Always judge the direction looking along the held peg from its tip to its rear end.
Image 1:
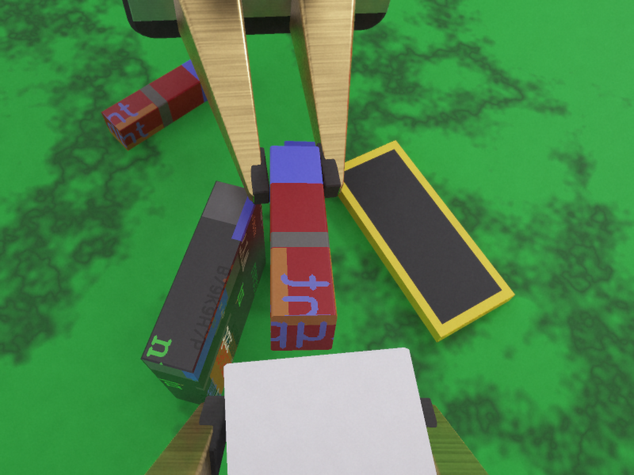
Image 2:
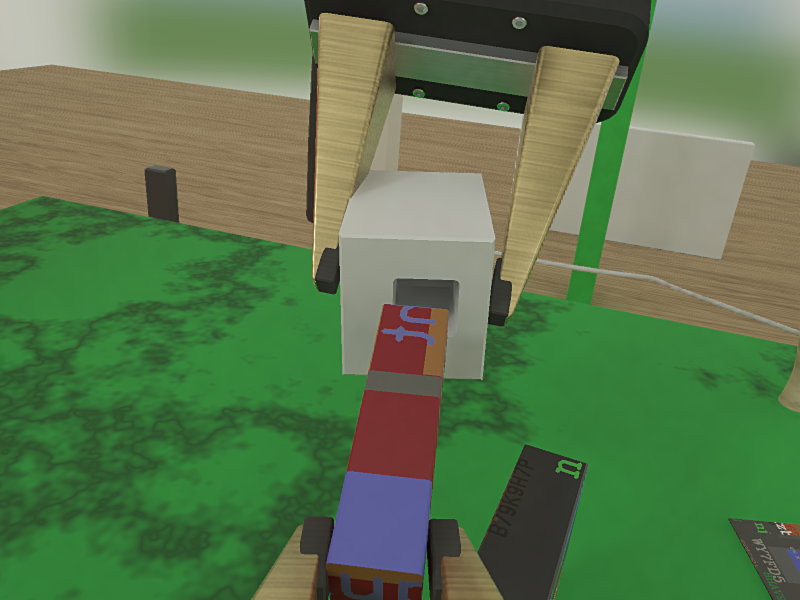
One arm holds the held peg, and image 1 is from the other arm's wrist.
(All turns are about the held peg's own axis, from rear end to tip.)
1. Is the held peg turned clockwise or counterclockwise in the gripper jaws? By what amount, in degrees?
1° clockwise
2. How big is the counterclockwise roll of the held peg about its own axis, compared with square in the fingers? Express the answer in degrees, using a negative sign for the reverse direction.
-1
